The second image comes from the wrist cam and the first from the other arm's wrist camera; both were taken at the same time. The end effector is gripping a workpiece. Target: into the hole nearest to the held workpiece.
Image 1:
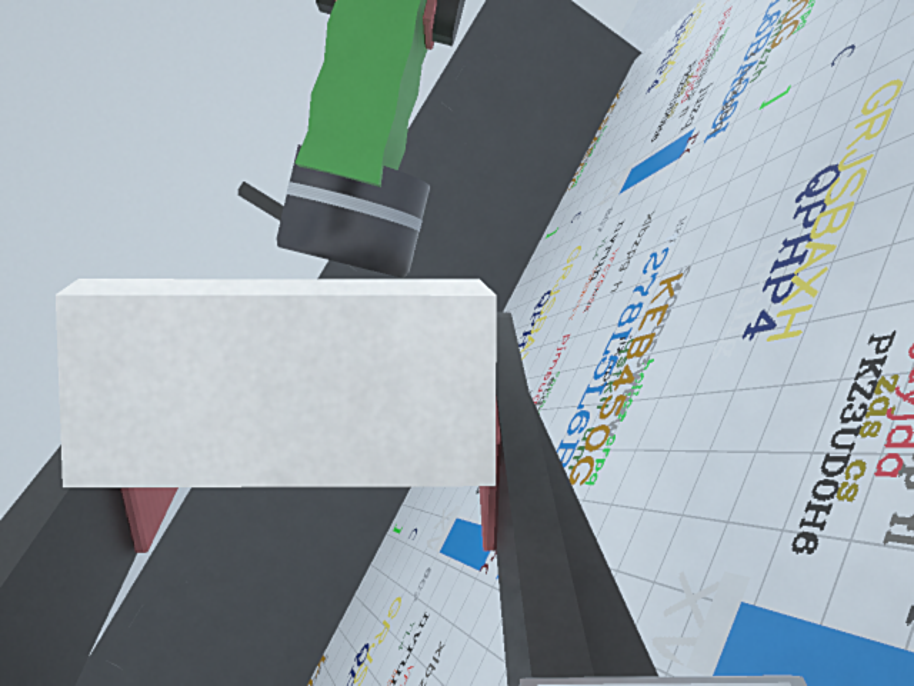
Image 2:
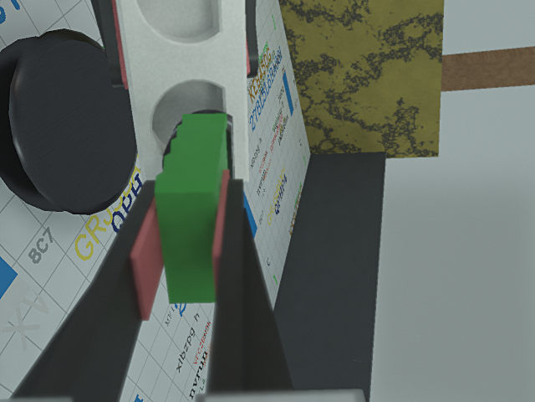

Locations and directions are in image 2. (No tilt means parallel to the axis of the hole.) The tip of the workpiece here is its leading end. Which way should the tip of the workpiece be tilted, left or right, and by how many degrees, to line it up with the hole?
Left, 13 degrees

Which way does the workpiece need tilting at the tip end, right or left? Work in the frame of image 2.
Left

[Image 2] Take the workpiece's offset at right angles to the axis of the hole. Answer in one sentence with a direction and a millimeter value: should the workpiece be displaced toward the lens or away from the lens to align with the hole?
It should be displaced 6.5 mm toward the lens.

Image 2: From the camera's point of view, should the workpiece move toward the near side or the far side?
Toward the near side.
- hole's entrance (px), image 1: [347, 280]
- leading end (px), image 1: [331, 260]
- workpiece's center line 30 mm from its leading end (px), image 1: [377, 65]
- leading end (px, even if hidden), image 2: [211, 147]
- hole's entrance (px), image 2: [197, 126]
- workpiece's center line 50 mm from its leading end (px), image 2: [192, 240]
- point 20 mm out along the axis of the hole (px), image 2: [209, 151]
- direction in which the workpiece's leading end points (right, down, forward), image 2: [-0.03, -0.47, 0.88]
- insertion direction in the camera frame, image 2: [-0.27, -0.45, 0.85]
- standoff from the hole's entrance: 3.0 mm
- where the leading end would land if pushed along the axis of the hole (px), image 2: [209, 144]
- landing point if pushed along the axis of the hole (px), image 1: [331, 280]

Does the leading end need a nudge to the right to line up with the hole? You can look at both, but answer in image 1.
yes

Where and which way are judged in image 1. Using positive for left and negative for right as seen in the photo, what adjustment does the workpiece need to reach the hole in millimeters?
-2.3 mm
